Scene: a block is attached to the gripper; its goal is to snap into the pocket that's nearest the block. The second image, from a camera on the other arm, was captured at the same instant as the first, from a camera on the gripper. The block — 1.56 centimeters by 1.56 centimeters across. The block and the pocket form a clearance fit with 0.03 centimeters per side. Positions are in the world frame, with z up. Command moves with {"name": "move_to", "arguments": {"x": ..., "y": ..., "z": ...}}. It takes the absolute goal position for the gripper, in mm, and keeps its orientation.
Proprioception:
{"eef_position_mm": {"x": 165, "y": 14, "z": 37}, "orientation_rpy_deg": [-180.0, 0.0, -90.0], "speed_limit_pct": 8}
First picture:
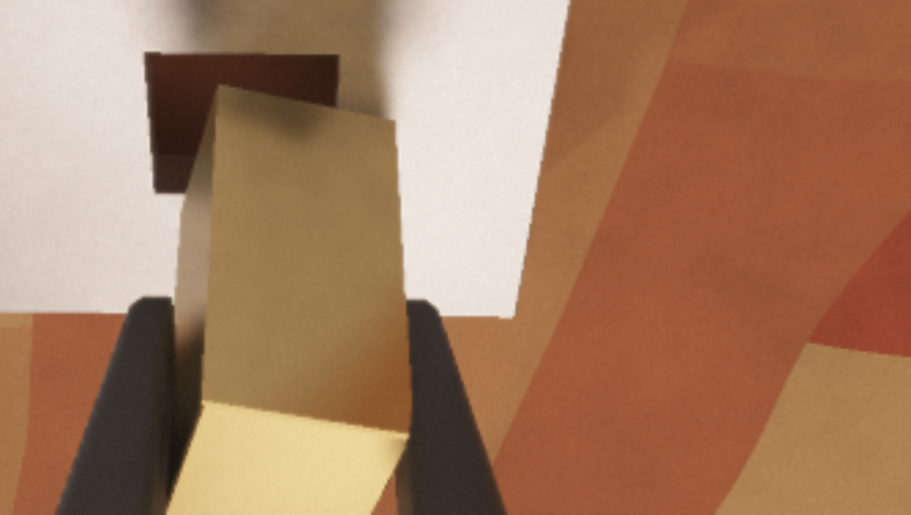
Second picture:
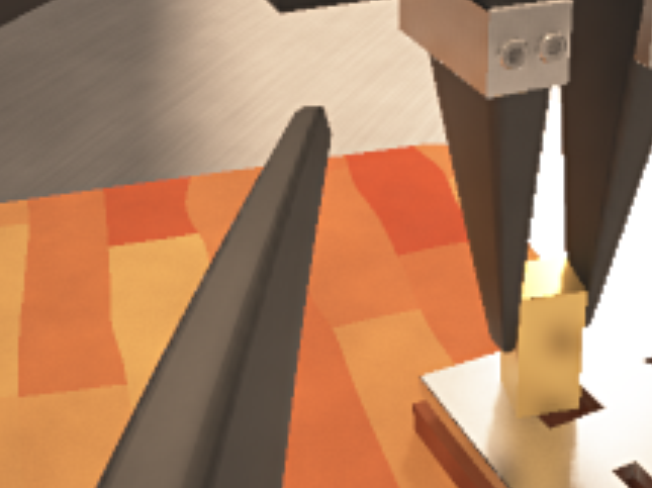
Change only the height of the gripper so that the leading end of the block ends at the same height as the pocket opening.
{"name": "move_to", "arguments": {"x": 165, "y": 14, "z": 37}}
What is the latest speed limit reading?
8%
